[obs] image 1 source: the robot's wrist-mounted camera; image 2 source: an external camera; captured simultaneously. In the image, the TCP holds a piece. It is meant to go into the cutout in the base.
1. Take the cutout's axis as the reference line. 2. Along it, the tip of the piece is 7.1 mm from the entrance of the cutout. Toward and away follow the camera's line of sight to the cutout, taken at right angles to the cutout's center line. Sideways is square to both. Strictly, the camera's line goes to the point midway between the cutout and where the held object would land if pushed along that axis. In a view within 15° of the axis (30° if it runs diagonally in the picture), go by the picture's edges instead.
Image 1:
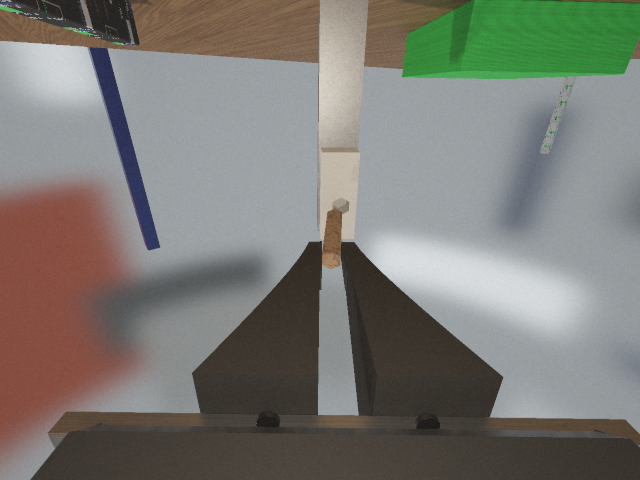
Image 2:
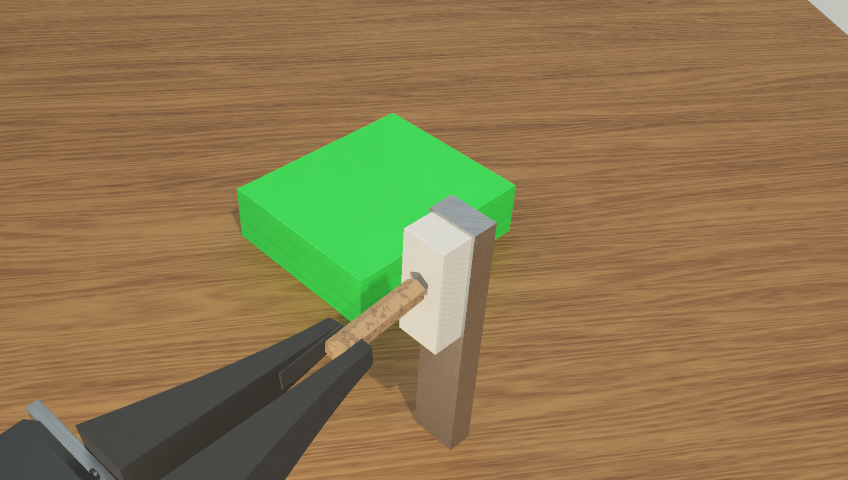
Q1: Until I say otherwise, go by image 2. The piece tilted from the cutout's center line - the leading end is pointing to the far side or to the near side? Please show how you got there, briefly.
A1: Leading end at (415, 289)
50 mm back along its center line: (342, 346)
If it were straight, that would be at (331, 344)
The difference has a component of 6.4 px to the near side
At about 1.05 px/mm, that's 6.4 / 1.05 = 6.1 mm
Its rear end leans asin(6.1 / 50) = 7° that way, so its leading end points to the far side
Answer: Far side

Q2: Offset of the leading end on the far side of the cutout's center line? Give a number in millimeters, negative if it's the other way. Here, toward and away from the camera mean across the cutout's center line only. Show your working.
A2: Image 2: leading end at (415, 289), cutout at (418, 283)
Image 1: leading end at (334, 216), cutout at (340, 206)
Let g be the gap along the axis, d the offset away from image 2's camera, and s the offset downward in image 2
s ≈ 1.5 mm
In image 2 it looks 2.6 mm out along the axis: 0.84 g + 0.54 d = 2.6
In image 1 it looks -6.1 mm across the axis (right is positive): 0.81 d - 0.58 s = -6.1
Solving: g = 7.2 mm, d = -6.5 mm
Answer: -6.5

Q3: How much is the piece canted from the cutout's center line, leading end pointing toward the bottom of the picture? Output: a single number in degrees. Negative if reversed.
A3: -4
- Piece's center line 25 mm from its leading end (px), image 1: (333, 233)
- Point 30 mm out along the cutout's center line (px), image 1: (346, 223)
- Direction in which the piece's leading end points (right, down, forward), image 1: [0.08, -0.51, 0.86]
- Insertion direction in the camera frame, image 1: [-0.05, -0.46, 0.89]
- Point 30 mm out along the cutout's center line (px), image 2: (370, 314)
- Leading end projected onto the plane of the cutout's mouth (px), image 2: (426, 282)
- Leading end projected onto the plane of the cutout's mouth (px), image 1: (333, 212)

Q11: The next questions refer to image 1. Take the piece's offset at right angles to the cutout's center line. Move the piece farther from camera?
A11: No
